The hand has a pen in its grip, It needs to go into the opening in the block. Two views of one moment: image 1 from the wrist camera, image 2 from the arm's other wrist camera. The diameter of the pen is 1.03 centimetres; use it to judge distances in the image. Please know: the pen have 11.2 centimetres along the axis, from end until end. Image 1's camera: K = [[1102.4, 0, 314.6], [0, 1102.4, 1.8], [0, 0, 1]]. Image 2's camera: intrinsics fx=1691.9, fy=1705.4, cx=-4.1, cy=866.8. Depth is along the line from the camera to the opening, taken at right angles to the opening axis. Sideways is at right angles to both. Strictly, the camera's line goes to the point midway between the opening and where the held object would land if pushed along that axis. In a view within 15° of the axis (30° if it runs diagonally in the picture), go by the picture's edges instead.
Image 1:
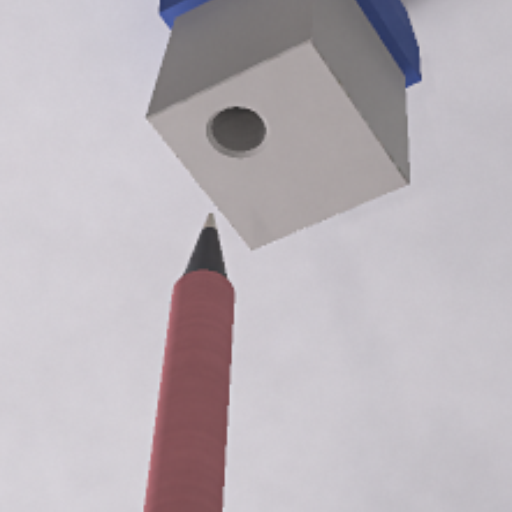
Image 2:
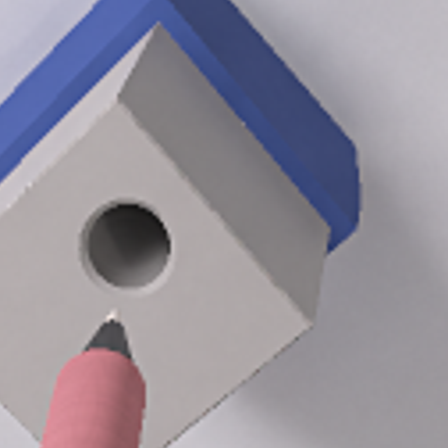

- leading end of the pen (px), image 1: (211, 215)
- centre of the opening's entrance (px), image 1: (238, 132)
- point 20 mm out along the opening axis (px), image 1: (227, 195)
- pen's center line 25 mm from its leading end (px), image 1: (202, 311)
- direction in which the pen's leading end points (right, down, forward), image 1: [-0.03, -0.45, 0.89]
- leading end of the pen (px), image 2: (115, 313)
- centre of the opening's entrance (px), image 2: (127, 249)
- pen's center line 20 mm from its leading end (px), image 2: (101, 389)
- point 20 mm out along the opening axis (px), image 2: (104, 303)
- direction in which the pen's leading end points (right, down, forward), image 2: [0.13, -0.66, 0.74]
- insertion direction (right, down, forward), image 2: [0.21, -0.61, 0.76]
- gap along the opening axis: 30 mm
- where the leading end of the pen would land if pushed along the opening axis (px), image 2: (149, 232)
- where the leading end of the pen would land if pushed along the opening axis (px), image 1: (229, 118)
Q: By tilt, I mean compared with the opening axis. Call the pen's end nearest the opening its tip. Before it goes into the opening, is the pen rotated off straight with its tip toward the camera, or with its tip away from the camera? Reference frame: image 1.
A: It's rotated with its tip away from the camera.
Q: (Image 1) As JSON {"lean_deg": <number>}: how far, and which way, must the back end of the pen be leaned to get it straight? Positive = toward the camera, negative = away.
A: {"lean_deg": -4}
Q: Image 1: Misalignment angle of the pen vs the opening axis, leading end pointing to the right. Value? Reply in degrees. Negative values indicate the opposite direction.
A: -3
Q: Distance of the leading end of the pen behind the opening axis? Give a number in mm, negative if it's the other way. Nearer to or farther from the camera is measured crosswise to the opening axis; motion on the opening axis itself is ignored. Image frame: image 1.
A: -3
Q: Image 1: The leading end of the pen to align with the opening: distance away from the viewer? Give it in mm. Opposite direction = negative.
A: 3
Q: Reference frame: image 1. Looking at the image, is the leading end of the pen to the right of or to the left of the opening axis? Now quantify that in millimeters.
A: 2 mm left
